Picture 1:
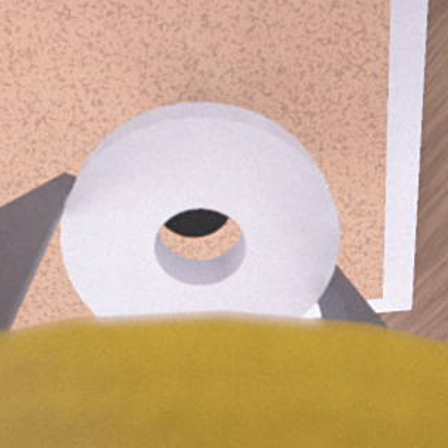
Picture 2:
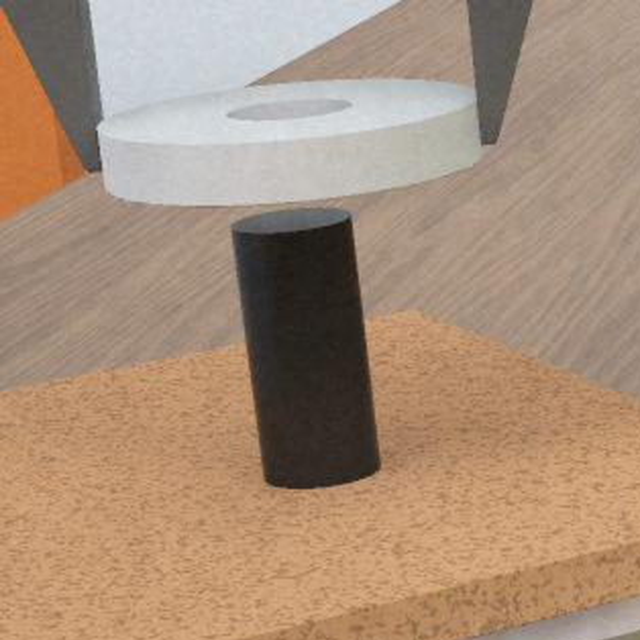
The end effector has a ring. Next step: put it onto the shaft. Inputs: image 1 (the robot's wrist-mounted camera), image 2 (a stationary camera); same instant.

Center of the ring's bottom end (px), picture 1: x=200, y=224
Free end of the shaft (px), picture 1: x=193, y=204
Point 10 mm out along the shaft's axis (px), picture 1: x=192, y=231
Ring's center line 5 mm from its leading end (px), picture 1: x=200, y=238
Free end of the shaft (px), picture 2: x=290, y=220
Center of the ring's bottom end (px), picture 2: x=296, y=170
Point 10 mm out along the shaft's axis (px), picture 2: x=281, y=146
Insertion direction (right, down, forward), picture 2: [0.07, 0.95, 0.29]
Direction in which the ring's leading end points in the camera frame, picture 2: [0.06, 0.96, 0.28]
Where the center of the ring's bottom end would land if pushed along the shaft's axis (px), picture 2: x=302, y=218
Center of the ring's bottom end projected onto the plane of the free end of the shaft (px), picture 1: x=200, y=206

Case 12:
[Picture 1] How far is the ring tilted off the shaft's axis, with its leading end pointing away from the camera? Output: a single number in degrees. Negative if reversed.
0

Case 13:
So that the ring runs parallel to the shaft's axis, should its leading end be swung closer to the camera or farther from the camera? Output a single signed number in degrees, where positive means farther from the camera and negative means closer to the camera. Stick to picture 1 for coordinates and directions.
0

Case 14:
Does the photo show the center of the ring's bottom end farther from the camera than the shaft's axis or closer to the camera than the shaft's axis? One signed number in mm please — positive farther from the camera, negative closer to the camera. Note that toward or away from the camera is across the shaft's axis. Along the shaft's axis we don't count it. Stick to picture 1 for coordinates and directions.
0.4

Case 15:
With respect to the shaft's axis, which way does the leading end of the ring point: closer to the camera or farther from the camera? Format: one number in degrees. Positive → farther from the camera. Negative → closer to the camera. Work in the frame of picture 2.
0

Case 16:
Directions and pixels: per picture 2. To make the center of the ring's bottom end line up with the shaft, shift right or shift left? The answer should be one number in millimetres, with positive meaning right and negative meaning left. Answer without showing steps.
-1.5

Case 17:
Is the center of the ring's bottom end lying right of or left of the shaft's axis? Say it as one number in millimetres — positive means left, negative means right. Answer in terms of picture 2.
-1.5
